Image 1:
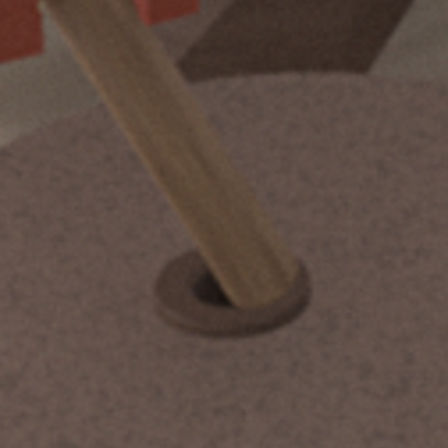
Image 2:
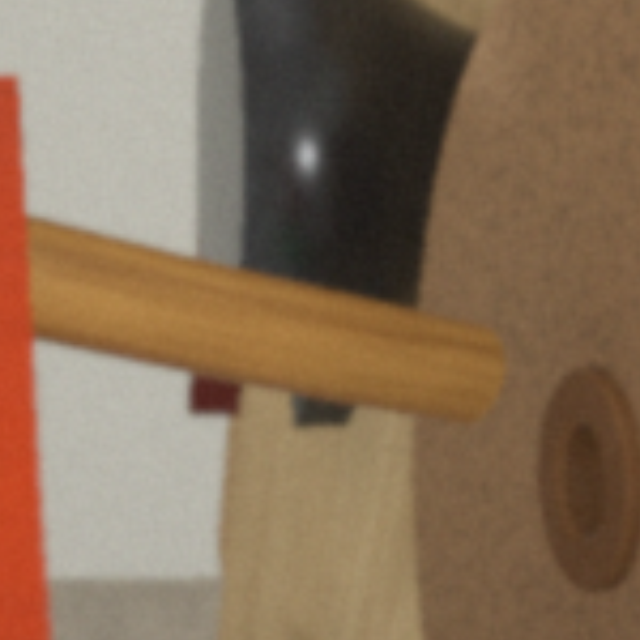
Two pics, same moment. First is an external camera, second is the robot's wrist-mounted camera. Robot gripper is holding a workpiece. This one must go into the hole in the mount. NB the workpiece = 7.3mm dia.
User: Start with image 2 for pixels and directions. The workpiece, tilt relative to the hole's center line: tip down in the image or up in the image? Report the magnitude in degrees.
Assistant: 10° down
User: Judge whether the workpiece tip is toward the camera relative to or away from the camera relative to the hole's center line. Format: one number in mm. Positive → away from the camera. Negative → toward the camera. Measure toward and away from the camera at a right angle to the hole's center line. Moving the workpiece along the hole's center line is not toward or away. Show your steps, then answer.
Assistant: Image 2: tip at (477, 375), hole at (577, 480)
Image 1: tip at (266, 283), hole at (231, 282)
Let g be the gap along the axis, d the offset away from image 2's camera, and s the offset downward in image 2
s ≈ -8.2 mm
In image 2 it looks 6.9 mm out along the axis: 0.92 g + 0.4 d + 0.02 s = 6.9
In image 1 it looks 3.4 mm across the axis (right is positive): 0.98 d + 0.21 s = 3.4
Solving: g = 5.4 mm, d = 5.2 mm
So: +5.2
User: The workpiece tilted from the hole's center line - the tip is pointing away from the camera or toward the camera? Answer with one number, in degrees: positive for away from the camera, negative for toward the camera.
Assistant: +22
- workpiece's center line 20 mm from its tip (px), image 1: (172, 134)
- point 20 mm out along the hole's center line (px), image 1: (220, 107)
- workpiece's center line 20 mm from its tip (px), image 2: (244, 327)
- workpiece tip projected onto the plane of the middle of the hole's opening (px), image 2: (544, 370)
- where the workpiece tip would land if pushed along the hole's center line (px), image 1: (269, 331)
